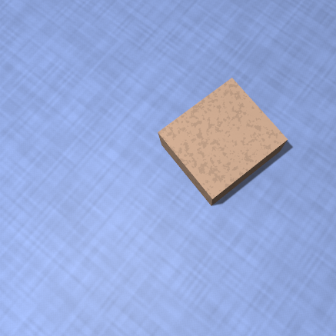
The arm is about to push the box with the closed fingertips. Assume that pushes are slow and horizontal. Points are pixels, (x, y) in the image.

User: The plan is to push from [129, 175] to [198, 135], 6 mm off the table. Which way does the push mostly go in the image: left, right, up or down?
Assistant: right

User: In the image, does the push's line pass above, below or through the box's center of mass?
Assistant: Above it

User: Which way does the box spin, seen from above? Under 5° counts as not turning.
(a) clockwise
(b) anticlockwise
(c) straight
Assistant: a
